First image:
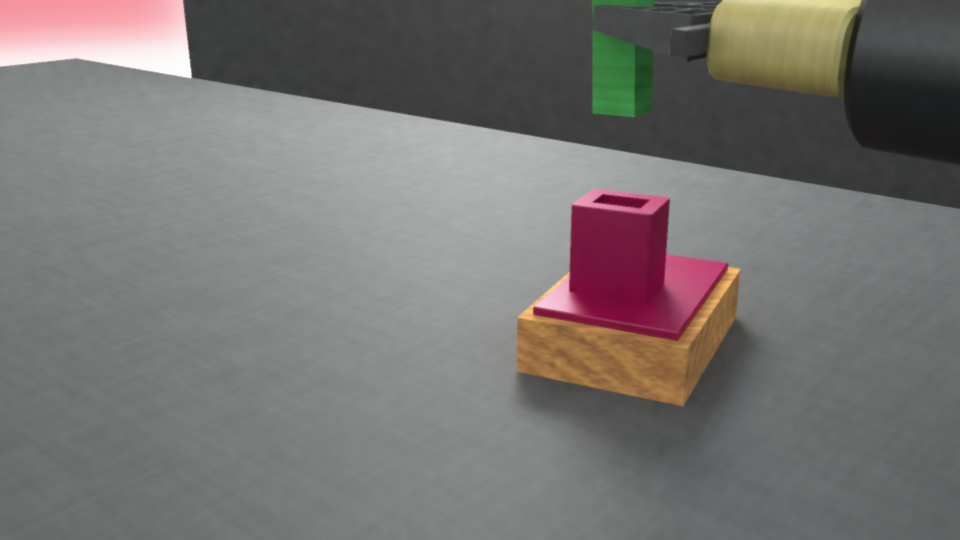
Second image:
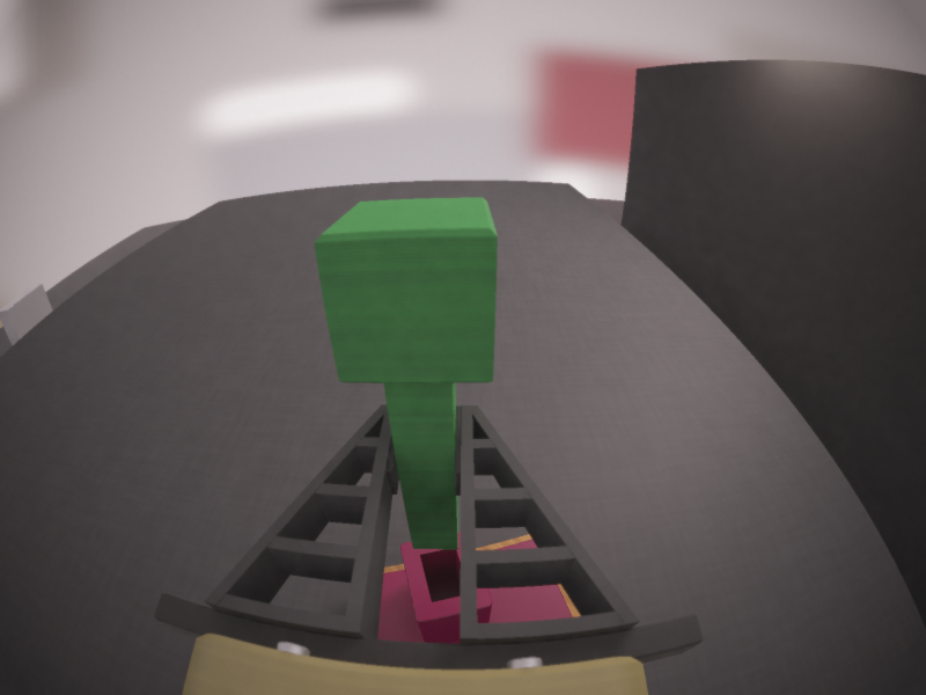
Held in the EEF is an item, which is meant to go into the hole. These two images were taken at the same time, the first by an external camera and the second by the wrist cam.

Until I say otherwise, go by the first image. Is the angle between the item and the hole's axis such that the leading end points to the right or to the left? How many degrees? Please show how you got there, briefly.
Leading end at (622, 112)
20 mm back along its center line: (622, 61)
If it were straight, that would be at (624, 61)
The difference has a component of 2.0 px to the left
At about 2.57 px/mm, that's 2.0 / 2.57 = 0.8 mm
Its top leans asin(0.8 / 20) = 2° that way, so its leading end points to the right
Answer: 2° right

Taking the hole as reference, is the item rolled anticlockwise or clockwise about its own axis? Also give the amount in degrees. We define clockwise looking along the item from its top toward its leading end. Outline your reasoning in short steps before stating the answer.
Across its leading end, its midline runs from (601, 110) to (643, 114)
Matched to the hole, that would run from (598, 111) to (646, 113)
So it's rolled about 15° clockwise
Answer: 15° clockwise

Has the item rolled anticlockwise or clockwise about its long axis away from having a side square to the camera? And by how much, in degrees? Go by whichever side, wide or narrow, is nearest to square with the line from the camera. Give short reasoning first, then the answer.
Across its leading end, its midline runs from (601, 110) to (643, 114)
Square to the camera, that would run from (597, 113) to (647, 112)
So it's rolled about 33° clockwise
Answer: 33° clockwise

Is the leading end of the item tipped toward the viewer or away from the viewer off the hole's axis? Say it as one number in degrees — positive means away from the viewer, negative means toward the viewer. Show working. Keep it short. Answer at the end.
If it were straight, the item would be seen about 79° from end-on
It's seen about 80° from end-on
Its top leans 80 - 79 = 1° away from the viewer, so its leading end points toward the viewer
Answer: -1

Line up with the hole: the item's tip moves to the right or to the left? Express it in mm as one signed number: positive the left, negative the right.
-1.3
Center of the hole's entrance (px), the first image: (621, 201)
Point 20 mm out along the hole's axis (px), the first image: (623, 153)
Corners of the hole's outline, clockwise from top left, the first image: (591, 202), (602, 194), (650, 199), (640, 208)
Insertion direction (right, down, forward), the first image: [0.01, 0.94, 0.35]
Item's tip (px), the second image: (436, 522)
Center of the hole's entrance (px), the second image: (444, 573)
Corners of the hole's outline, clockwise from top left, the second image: (419, 554), (455, 546), (470, 593), (431, 602)
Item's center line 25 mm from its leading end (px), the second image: (431, 468)
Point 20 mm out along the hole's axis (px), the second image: (441, 550)
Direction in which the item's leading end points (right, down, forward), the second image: [0.01, 0.85, 0.52]
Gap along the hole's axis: 36.7 mm
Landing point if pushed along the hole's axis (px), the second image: (442, 571)
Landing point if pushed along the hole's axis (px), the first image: (617, 201)

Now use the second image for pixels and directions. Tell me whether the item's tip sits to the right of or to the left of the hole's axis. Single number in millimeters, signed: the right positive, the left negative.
-0.6
